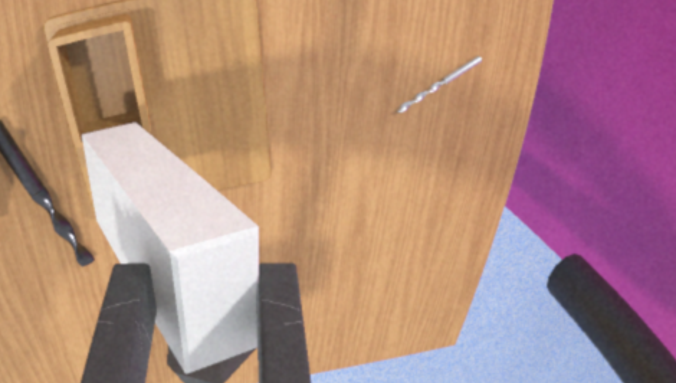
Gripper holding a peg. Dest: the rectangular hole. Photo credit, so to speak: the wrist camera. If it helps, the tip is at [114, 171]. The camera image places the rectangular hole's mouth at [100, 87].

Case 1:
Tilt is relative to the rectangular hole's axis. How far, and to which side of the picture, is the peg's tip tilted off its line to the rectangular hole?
15° to the left
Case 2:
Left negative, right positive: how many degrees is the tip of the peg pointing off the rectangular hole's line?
-15°
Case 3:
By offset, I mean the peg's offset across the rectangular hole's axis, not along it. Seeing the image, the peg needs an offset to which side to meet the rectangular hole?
The left
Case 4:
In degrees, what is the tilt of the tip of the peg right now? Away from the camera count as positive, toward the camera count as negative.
+6°
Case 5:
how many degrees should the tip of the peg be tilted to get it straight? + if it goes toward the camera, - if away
+6°
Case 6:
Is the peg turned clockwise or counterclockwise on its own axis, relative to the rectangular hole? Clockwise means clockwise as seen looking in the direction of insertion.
Clockwise
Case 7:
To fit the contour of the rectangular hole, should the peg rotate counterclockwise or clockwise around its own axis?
Counterclockwise
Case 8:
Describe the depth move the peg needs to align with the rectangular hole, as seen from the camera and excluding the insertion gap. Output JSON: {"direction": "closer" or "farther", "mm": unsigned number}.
{"direction": "closer", "mm": 31.1}
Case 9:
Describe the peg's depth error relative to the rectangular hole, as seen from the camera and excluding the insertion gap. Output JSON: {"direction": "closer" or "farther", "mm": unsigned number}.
{"direction": "farther", "mm": 31.1}
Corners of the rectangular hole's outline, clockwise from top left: [56, 46], [123, 30], [143, 128], [81, 142]
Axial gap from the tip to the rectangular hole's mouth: 15.8 mm
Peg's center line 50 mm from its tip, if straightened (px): [114, 236]
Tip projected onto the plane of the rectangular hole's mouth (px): [114, 156]
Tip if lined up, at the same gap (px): [98, 98]
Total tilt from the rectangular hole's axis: 16 degrees
